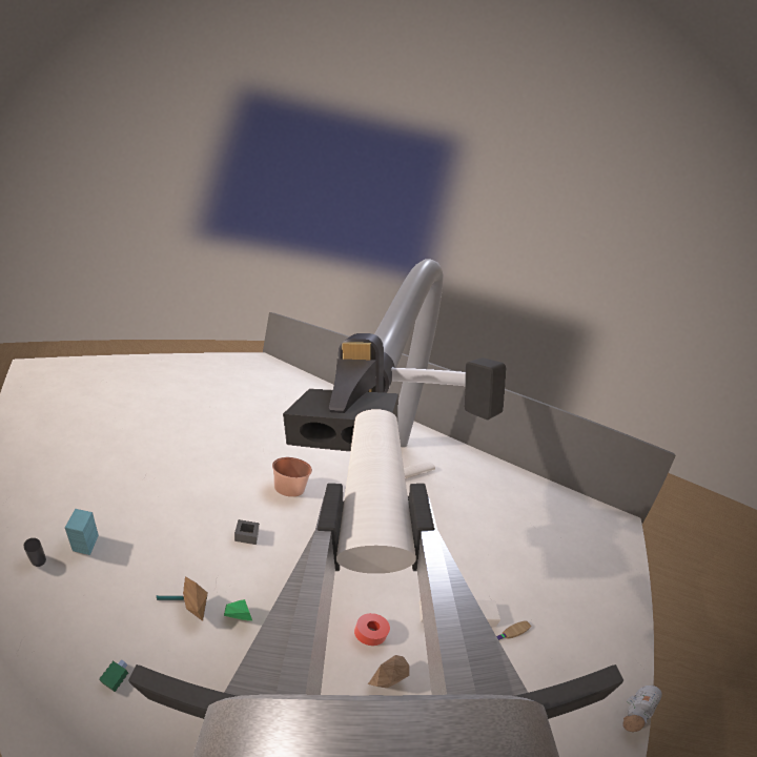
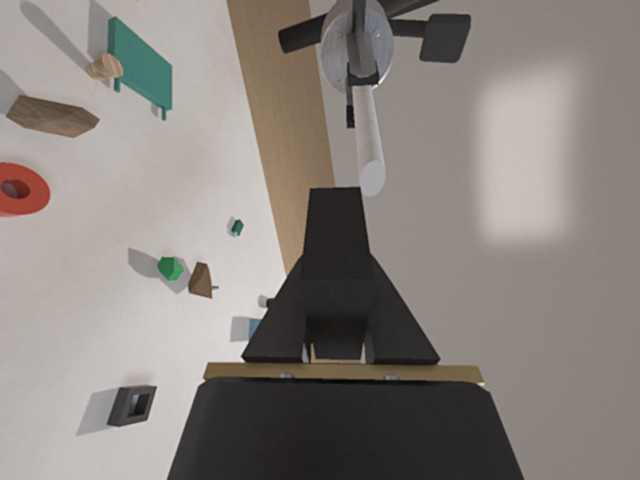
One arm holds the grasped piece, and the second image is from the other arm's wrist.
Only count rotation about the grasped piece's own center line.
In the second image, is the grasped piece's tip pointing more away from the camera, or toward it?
toward
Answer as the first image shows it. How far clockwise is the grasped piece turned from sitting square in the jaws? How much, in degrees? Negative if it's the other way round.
0
